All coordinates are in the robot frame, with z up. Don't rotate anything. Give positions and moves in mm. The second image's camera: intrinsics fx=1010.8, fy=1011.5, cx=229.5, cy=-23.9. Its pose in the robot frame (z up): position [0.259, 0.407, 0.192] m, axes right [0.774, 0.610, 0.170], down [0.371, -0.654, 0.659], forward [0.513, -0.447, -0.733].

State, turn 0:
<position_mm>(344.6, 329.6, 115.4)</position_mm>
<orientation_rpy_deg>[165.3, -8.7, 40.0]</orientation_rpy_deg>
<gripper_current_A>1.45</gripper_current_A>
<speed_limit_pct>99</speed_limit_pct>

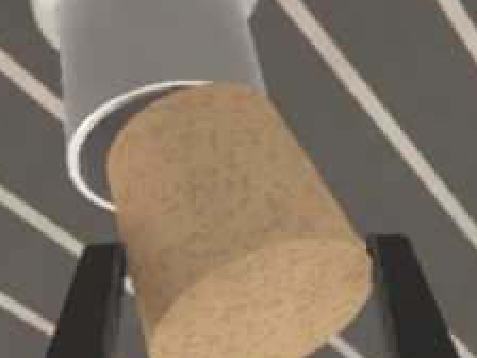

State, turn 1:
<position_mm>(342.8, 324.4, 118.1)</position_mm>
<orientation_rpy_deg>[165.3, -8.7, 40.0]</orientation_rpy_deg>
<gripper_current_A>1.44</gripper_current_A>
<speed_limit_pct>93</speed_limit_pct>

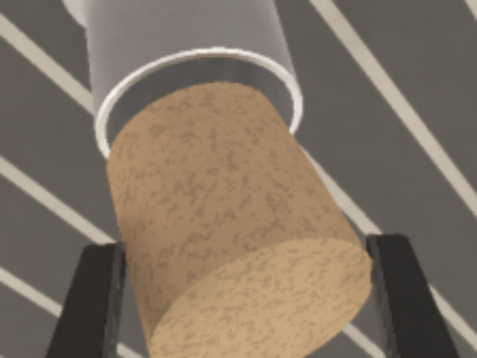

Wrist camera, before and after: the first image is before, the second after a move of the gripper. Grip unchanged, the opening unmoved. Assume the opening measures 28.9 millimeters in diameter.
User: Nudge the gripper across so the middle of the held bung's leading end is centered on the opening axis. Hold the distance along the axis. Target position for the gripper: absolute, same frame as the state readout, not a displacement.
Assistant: (345.0, 324.6, 118.1)
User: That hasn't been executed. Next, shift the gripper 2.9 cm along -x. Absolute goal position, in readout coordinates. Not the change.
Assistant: (313.8, 324.4, 118.1)
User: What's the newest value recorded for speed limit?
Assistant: 93%
